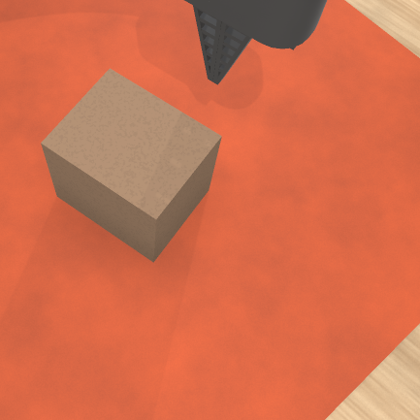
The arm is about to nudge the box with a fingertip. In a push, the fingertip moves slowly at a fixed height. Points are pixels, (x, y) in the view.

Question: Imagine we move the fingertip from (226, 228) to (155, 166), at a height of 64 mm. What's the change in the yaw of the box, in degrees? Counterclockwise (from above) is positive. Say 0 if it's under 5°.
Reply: 0
